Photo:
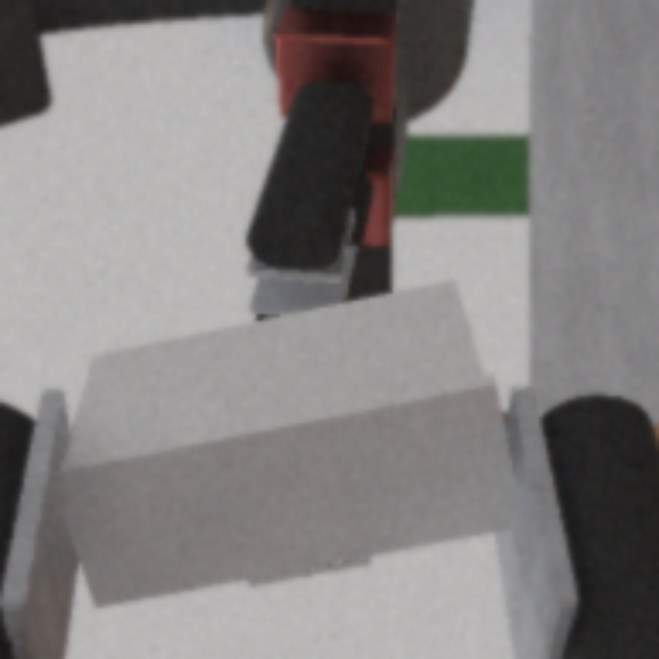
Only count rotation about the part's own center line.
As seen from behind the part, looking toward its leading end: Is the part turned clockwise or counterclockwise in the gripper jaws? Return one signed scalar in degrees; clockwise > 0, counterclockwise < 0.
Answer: -13

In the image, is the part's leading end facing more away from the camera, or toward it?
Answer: Away

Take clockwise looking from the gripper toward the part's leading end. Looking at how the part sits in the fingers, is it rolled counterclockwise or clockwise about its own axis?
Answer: Counterclockwise

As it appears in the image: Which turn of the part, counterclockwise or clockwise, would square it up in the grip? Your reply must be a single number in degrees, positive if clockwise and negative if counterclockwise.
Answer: 13

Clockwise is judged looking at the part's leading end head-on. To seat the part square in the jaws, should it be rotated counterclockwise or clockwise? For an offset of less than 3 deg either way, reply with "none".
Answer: Counterclockwise
